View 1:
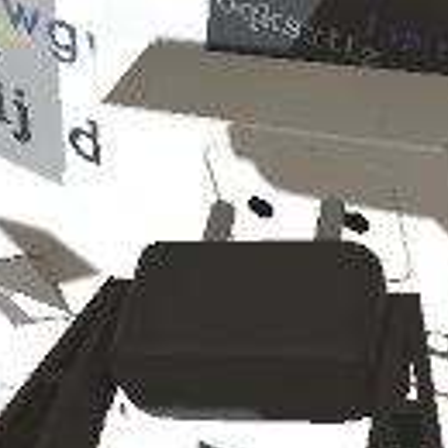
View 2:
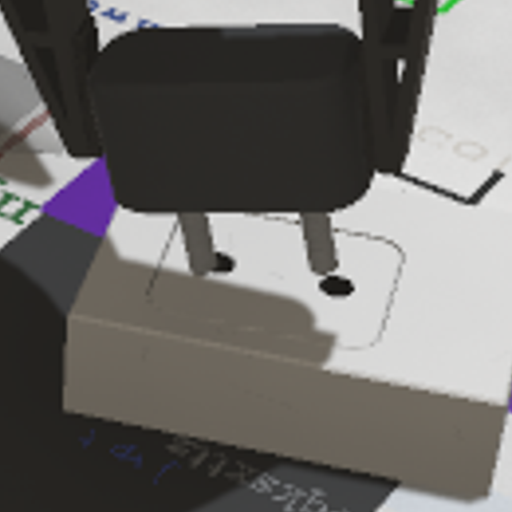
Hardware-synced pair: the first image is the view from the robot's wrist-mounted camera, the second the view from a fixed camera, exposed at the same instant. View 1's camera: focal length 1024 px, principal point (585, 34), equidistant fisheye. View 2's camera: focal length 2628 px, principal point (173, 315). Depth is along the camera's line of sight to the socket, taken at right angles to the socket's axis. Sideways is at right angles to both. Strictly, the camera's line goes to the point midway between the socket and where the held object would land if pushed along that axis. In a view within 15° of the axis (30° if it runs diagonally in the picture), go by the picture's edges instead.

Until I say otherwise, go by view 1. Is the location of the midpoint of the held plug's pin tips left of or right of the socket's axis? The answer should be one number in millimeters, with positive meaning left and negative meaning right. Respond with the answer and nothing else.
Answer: 5.2

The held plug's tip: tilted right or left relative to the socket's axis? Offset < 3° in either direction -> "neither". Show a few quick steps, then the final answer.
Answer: Tip at (278, 206)
30 mm back along its center line: (248, 347)
If it were straight, that would be at (202, 342)
The difference has a component of 43.0 px right
At about 6.77 px/mm, that's 43.0 / 6.77 = 6.4 mm
Its tail end leans asin(6.4 / 30) = 12° that way, so its tip points left
So: Left

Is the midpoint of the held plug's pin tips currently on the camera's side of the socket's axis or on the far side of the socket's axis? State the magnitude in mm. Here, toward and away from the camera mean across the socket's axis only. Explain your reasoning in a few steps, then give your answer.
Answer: View 1: tip at (278, 206), socket at (307, 215)
View 2: tip at (264, 268), socket at (277, 274)
Let g be the gap along the axis, d the offset away from view 1's camera, and s the offset to the right in view 1
s ≈ -5.2 mm
In view 1 it looks 1.1 mm out along the axis: 0.79 g + 0.62 d + 0.01 s = 1.1
In view 2 it looks -2.1 mm across the axis (right is positive): 0.64 d - 0.77 s = -2.1
Solving: g = 8.9 mm, d = -9.5 mm
So: 9.5 mm to the camera's side

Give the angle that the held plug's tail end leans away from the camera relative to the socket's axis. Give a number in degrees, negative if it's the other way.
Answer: -8
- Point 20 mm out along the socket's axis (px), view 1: (264, 296)
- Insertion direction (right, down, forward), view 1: [0.18, -0.56, 0.81]
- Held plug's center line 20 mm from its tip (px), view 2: (241, 158)
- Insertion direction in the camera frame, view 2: [-0.06, 0.78, 0.62]
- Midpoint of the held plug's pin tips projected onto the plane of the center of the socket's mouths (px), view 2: (259, 315)
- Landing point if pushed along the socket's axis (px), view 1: (298, 171)

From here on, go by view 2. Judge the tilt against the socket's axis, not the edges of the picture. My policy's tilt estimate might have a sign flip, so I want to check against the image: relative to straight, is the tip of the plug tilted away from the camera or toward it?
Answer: The tip is tilted toward the camera.

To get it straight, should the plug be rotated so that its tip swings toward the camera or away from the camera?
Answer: Away from the camera
